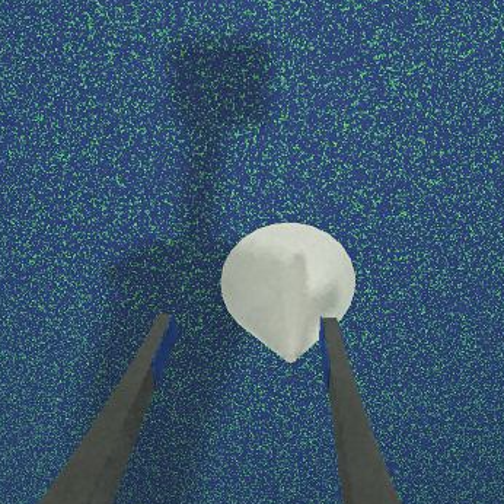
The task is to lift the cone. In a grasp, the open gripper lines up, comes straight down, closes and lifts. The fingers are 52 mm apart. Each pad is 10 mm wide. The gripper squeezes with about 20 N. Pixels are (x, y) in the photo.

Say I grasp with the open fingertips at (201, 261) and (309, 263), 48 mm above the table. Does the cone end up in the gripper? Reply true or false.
false
